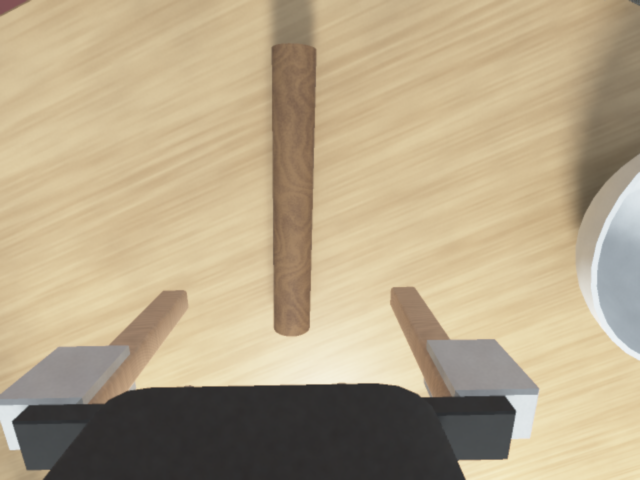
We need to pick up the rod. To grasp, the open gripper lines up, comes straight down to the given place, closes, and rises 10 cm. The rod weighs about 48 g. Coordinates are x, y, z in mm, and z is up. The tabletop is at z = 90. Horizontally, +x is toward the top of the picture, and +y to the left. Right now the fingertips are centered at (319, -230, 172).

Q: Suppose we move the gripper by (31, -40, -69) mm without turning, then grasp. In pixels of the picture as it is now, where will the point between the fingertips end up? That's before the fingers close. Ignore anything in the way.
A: (361, 201)

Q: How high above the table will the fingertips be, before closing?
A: 14 mm

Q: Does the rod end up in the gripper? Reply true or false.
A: false
